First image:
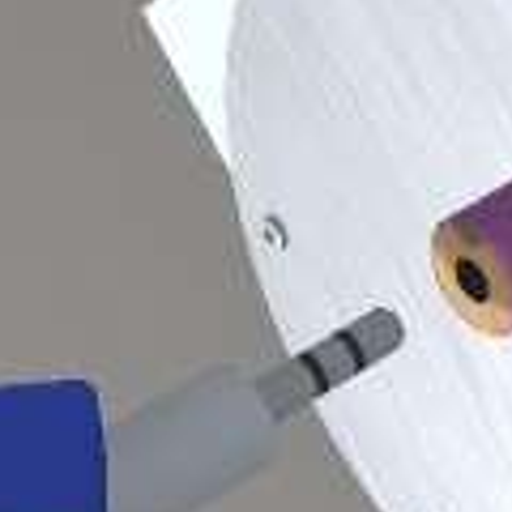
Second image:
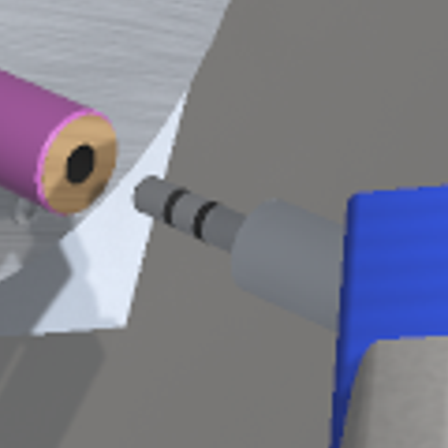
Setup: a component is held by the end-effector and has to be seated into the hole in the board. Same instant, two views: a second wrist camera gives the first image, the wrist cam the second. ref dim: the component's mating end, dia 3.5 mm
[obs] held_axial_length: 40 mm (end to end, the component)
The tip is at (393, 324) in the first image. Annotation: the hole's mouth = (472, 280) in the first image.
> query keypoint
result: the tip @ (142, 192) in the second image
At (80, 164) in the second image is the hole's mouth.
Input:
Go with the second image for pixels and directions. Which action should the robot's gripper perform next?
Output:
It's lined up and straight, so slide it straight in.
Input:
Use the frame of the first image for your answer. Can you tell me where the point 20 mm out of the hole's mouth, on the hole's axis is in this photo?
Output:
(267, 402)
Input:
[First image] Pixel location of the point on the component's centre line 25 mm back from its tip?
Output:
(117, 489)
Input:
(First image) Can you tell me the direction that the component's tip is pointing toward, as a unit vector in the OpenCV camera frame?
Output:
[0.83, -0.44, 0.35]
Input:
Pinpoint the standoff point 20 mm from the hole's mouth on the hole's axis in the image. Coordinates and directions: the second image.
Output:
(244, 239)
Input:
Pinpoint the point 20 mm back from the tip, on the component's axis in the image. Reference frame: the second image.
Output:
(319, 269)
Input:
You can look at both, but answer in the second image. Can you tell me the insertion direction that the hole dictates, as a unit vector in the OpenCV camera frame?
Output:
[-0.84, -0.28, 0.46]
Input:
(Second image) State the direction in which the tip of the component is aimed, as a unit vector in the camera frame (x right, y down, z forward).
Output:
[-0.84, -0.27, 0.47]
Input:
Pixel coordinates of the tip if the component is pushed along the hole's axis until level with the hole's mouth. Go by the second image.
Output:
(81, 163)
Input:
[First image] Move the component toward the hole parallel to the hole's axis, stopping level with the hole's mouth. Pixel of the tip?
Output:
(470, 278)
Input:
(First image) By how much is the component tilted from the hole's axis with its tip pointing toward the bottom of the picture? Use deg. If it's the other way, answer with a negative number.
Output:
0
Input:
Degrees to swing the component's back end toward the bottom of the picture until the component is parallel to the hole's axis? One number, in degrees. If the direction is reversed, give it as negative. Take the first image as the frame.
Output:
0
